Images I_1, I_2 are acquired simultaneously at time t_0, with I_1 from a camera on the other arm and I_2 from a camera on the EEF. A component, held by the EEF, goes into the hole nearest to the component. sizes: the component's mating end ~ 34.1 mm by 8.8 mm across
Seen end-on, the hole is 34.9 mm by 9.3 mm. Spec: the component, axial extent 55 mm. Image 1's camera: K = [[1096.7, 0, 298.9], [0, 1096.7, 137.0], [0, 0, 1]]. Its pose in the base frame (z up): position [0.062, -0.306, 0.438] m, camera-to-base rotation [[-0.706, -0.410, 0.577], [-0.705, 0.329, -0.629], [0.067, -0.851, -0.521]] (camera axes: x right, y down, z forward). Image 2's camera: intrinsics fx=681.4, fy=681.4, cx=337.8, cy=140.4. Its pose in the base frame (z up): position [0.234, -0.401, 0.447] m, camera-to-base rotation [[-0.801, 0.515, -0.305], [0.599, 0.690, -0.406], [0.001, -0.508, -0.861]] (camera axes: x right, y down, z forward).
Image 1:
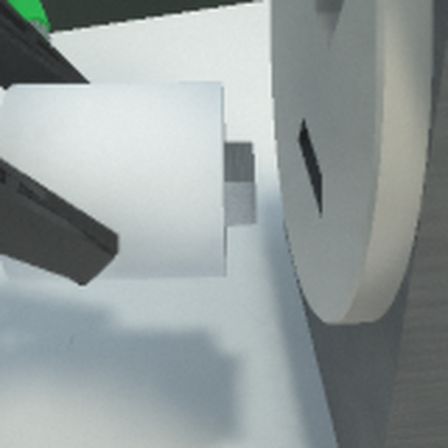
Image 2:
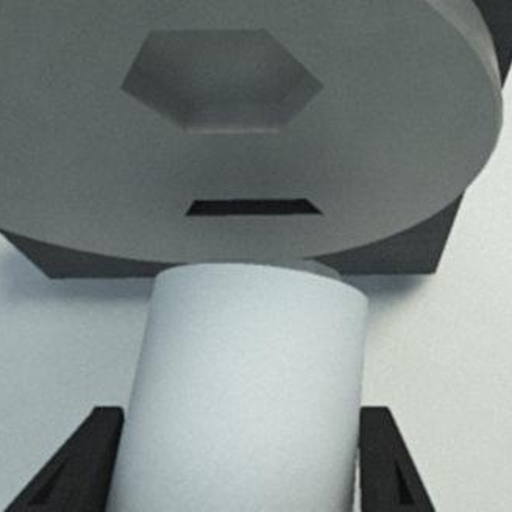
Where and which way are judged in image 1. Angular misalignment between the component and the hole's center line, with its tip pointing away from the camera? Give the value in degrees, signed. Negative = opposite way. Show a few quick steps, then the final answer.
If it were straight, the component would be seen about 83° from end-on
It's seen about 89° from end-on
Its rear end leans 89 - 83 = 6° further from the camera, so its tip points nearer to the camera
Answer: -6
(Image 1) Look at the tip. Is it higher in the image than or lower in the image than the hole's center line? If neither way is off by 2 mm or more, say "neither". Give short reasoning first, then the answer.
Tip at [254, 177], hole at [310, 161]
Gap along the axis ≈ 13.8 mm
Pushed straight in, it lands at [313, 175]
Its miss has a component of 14.2 px toward the bottom of the picture
Scale that way ≈ 4.23 px/mm
Offset = 14.2 / 4.23 = 3.4 mm
Answer: Lower
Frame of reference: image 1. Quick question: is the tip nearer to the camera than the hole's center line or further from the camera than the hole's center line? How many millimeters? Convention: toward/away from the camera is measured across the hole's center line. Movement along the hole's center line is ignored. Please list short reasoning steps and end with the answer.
Image 1: tip at [254, 177], hole at [310, 161]
Image 2: tip at [266, 264], hole at [252, 207]
Let g be the gap along the axis, d the offset away from image 1's camera, and s the offset downward in image 1
s ≈ 3.4 mm
In image 1 it looks 13.2 mm out along the axis: 0.98 g + 0.18 d = 13.2
In image 2 it looks 3.9 mm across the axis (right is positive): -0.75 d + 0.66 s = 3.9
Solving: g = 13.9 mm, d = -2.2 mm
Answer: 2.2 mm nearer
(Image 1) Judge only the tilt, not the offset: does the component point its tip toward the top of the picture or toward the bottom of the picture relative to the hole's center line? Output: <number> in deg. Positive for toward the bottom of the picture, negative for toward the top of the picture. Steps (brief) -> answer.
Tip at [254, 177]
30 mm back along its center line: [125, 180]
If it were straight, that would be at [124, 181]
The difference has a component of 1.3 px toward the top of the picture
At about 4.34 px/mm, that's 1.3 / 4.34 = 0.3 mm
Its rear end leans asin(0.3 / 30) = 1° that way, so its tip points toward the bottom of the picture
Answer: 1
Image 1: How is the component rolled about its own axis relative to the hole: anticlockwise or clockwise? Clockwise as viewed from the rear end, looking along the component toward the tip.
Anticlockwise
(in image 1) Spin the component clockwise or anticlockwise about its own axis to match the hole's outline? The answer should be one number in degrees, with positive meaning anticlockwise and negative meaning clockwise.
-12
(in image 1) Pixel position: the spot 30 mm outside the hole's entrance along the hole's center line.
[184, 165]
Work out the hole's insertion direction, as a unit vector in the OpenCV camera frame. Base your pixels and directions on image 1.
[0.99, -0.03, 0.17]
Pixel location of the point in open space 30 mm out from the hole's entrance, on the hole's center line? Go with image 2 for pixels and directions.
[245, 332]
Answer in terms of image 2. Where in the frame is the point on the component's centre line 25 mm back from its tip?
[250, 375]
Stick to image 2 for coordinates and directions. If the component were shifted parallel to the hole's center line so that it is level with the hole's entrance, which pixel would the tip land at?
[268, 210]
